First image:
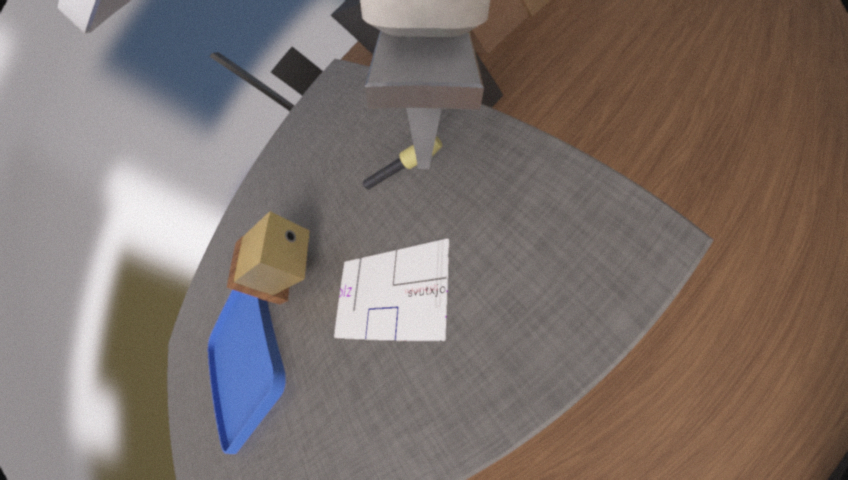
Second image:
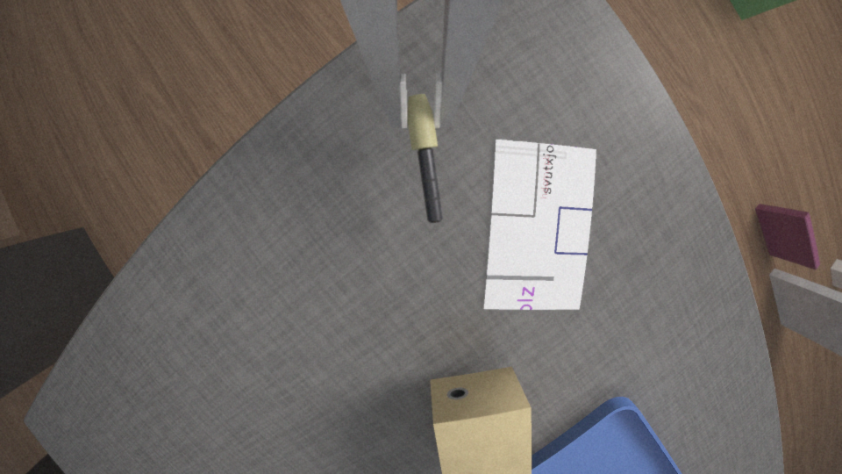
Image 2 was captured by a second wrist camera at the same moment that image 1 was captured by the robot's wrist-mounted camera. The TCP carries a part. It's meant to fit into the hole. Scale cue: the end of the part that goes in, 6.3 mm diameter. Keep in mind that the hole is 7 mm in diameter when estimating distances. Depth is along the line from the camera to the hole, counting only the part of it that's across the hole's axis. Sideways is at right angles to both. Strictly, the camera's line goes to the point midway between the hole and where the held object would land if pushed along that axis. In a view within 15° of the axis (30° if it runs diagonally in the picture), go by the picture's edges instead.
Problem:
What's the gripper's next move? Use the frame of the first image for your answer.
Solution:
Shift the part 0.6 mm further from the camera. Then guide it straight in.
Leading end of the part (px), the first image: [365, 185]
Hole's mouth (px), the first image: [290, 236]
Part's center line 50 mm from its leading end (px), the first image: [436, 142]
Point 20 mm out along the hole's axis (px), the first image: [305, 225]
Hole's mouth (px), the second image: [457, 393]
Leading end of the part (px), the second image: [435, 222]
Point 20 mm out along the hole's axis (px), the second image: [452, 356]
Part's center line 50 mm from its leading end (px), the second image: [417, 99]
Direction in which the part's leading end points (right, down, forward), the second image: [0.15, 0.97, 0.17]
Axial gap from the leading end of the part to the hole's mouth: 81.1 mm
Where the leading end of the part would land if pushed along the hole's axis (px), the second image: [459, 393]
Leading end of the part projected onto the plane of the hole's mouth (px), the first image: [290, 236]
